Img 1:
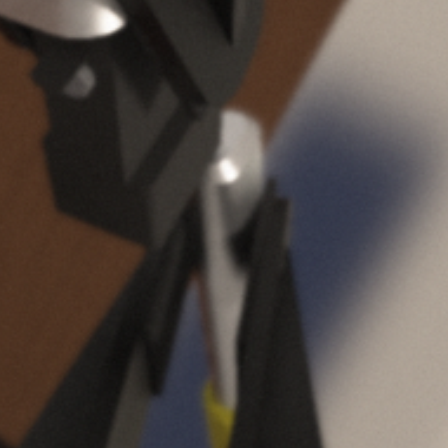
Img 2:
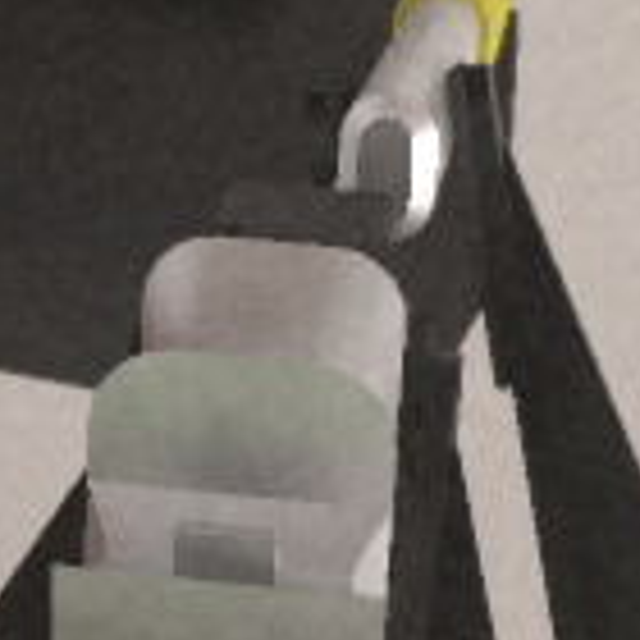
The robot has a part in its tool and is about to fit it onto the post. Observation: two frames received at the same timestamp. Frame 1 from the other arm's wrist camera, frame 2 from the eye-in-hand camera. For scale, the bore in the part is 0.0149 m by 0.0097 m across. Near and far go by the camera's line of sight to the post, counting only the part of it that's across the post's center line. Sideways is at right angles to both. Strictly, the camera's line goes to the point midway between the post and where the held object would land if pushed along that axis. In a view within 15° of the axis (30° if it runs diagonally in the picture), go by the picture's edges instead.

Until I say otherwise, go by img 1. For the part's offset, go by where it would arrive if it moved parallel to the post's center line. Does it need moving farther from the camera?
Yes.
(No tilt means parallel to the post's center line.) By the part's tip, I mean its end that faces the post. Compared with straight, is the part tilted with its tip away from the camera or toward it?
It's tilted with its tip away from the camera.
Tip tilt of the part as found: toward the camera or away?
As found, the tip is tilted 4° away from the camera.
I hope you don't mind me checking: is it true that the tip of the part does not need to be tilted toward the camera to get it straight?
No
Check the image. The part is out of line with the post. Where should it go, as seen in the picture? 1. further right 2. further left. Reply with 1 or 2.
1
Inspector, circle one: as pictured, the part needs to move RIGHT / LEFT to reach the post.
Right
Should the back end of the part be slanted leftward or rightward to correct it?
It should be slanted leftward.
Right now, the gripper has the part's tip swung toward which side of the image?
Left
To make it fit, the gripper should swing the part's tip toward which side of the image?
Right
